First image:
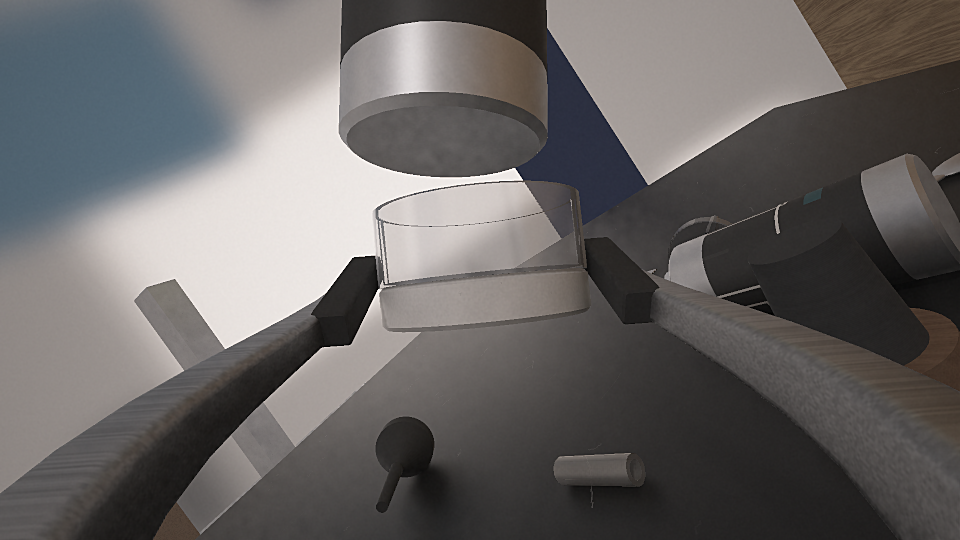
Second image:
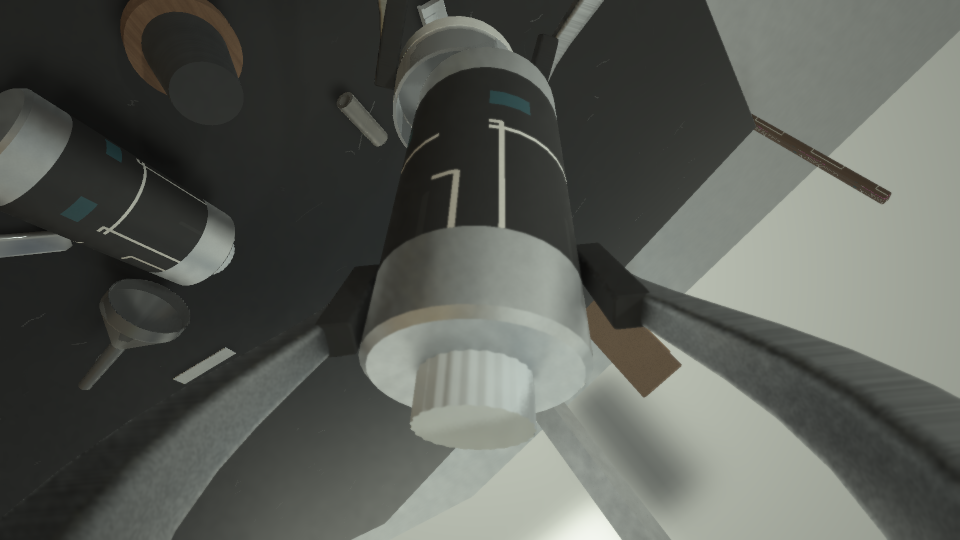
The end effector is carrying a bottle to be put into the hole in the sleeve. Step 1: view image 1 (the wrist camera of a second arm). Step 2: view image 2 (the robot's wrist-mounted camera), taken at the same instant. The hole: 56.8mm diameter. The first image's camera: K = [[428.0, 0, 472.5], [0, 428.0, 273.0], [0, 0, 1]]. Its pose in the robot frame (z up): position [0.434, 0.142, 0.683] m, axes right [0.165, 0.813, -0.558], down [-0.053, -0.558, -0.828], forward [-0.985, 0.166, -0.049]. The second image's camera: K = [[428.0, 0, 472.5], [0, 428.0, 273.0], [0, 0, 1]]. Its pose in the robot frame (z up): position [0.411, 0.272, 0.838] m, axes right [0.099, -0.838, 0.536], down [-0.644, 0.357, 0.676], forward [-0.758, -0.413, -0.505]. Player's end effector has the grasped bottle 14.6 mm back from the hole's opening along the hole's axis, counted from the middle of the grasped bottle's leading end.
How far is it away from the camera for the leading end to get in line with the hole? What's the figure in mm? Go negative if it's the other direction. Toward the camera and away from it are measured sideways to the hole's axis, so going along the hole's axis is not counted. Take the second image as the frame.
+7.8

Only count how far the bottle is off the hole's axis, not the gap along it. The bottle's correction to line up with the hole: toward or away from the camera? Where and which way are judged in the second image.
Away

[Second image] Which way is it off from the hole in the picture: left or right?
Right

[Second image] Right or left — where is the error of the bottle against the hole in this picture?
Right
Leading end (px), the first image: [444, 149]
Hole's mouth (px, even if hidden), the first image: [475, 208]
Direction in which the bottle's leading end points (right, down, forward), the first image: [0.00, 1.00, -0.07]
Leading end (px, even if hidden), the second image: [485, 115]
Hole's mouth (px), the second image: [460, 117]
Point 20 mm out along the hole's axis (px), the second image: [463, 143]
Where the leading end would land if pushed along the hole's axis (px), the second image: [482, 97]
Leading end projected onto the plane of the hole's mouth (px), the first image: [449, 203]

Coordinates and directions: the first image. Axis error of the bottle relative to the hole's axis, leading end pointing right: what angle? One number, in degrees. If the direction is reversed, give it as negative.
-6

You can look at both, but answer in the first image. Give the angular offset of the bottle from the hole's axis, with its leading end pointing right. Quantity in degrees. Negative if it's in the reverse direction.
-6
